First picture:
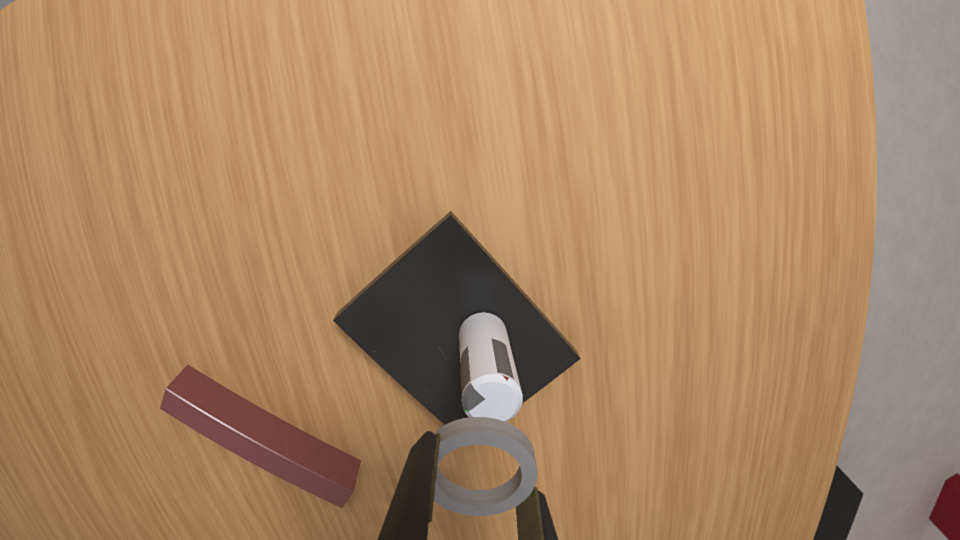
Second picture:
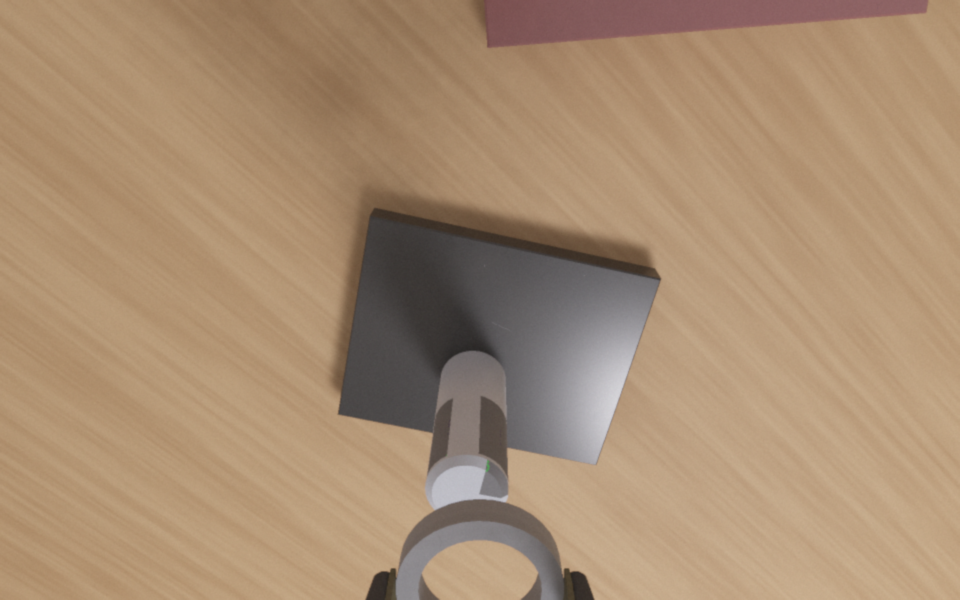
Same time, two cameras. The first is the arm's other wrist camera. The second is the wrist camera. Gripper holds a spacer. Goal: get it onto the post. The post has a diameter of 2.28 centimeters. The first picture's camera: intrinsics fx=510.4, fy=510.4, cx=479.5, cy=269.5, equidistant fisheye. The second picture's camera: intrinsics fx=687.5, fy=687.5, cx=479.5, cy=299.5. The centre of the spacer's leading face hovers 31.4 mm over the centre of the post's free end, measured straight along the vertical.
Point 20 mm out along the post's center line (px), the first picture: [497, 434]
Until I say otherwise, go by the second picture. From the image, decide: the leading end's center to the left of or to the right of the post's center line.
Right
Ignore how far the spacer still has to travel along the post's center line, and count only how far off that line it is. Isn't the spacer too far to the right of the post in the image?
Yes
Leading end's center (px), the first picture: [478, 460]
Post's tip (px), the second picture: [466, 494]
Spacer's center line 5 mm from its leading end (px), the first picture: [478, 471]
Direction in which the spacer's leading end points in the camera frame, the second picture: [0.00, -0.34, 0.94]
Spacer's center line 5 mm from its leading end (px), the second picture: [480, 581]
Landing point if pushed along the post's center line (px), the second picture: [482, 477]
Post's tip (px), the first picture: [492, 403]
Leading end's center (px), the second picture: [480, 565]
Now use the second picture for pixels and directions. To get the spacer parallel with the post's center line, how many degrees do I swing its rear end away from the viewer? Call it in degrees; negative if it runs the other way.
3.7
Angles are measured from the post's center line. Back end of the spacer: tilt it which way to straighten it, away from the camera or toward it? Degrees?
Away from the camera, 3.7°
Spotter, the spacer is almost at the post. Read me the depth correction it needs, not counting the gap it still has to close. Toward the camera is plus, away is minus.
-6 mm
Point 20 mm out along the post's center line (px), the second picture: [463, 548]
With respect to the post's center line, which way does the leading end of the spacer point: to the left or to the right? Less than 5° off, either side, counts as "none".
none
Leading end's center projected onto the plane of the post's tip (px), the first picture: [474, 408]
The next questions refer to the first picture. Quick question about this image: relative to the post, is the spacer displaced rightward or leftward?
It's displaced leftward.
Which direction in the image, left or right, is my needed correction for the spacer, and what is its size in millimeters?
Right, 7 mm
